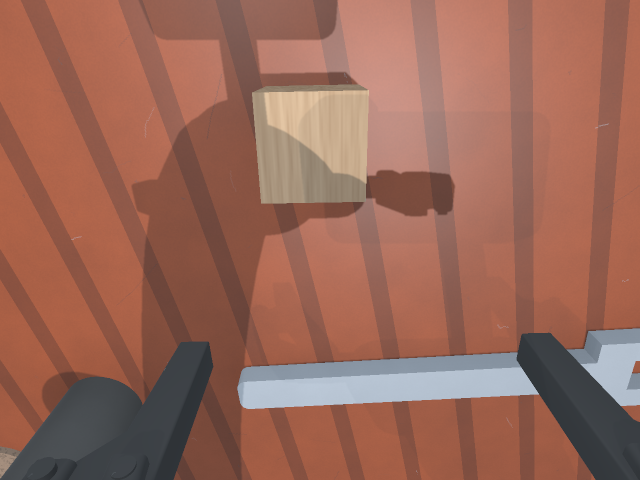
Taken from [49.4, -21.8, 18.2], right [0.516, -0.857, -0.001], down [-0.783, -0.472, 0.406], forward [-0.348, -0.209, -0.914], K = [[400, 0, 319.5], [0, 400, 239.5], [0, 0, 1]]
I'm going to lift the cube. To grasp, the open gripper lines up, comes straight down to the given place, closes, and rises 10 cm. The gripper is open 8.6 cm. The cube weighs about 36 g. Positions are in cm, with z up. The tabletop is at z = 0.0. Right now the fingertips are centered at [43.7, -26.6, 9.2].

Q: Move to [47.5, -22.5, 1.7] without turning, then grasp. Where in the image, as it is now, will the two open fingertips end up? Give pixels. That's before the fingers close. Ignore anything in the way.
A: [204, 121] and [421, 114]

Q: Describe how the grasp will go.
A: It's held firmly, and lifts cleanly.

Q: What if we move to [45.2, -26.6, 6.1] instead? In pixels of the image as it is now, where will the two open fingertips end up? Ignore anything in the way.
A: [252, 263] and [506, 256]

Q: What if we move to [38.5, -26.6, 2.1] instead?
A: [202, 330] and [378, 325]

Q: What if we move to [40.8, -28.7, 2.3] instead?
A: [261, 317] and [442, 312]

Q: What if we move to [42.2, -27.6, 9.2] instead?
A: [218, 403] and [506, 397]

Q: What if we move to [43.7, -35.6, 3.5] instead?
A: [420, 352] and [609, 347]

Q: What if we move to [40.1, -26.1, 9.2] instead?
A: [145, 427] and [423, 421]

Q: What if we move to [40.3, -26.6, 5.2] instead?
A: [199, 346] and [413, 341]

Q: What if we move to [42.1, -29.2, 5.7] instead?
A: [277, 350] and [499, 345]
